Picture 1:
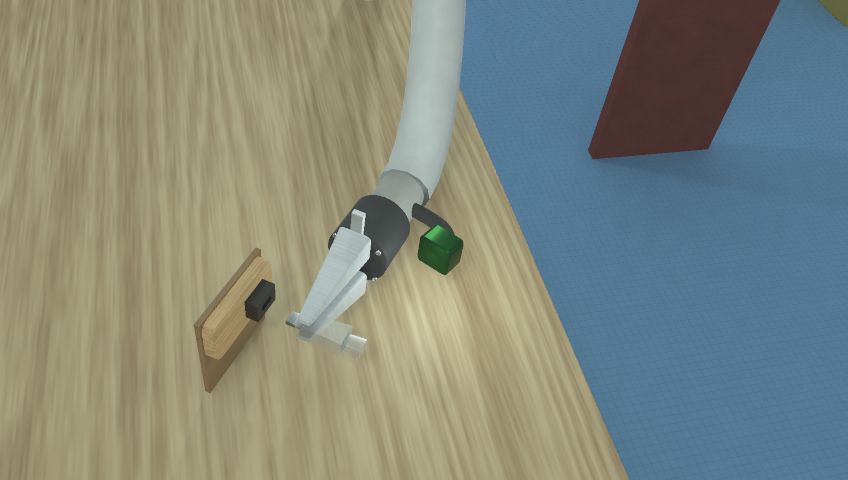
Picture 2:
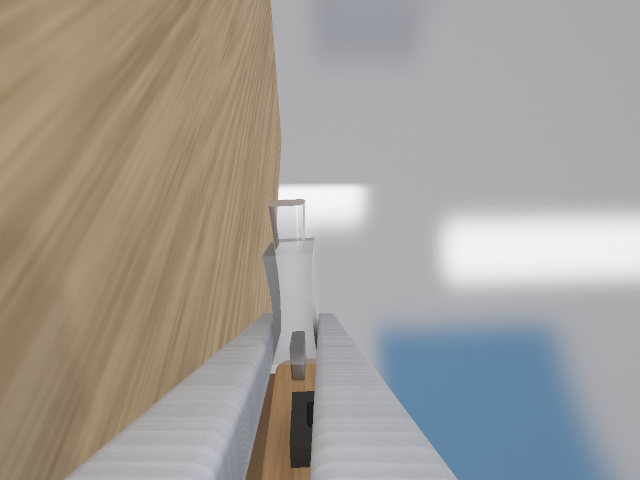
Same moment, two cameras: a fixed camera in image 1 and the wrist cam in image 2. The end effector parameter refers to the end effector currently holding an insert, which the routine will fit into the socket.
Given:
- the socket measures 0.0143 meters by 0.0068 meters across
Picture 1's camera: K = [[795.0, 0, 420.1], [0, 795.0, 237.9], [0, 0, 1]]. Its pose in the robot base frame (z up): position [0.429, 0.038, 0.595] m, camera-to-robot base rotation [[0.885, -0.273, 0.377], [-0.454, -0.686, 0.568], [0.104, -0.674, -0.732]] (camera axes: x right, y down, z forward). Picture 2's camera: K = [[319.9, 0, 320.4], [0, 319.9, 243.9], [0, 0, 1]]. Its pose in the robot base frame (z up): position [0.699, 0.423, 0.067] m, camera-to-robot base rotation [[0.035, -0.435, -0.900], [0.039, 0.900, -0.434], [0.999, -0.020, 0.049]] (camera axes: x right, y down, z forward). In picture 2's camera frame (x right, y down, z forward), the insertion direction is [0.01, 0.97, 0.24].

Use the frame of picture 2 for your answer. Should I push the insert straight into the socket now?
No. Tilt the insert's rear end 2° to the right, pivoting on its tip. Roll it 4° anticlockwise, as seen from its rear end. Move the insert 6 mm to the right. Then guide it straight in.
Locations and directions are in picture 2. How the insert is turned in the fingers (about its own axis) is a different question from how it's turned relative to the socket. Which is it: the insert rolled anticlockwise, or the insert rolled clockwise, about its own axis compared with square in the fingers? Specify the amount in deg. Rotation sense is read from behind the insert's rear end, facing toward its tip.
0°
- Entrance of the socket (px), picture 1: [266, 303]
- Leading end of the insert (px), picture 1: [289, 317]
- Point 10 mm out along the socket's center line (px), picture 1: [277, 307]
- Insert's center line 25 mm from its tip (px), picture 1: [316, 328]
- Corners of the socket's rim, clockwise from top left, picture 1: [271, 294], [271, 299], [262, 311], [262, 306]
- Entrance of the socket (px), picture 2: [315, 413]
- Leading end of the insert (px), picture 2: [299, 370]
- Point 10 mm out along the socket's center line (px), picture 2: [314, 392]
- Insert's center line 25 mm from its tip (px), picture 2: [295, 313]
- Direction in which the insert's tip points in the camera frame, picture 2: [0.04, 0.96, 0.26]
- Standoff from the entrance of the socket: 21 mm
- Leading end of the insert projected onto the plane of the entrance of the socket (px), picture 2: [300, 414]
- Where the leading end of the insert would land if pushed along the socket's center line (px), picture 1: [266, 307]
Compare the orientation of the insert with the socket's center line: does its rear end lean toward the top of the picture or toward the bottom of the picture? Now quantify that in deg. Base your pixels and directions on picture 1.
0°
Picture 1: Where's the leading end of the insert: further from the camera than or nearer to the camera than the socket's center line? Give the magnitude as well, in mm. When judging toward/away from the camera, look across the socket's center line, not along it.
5 mm further
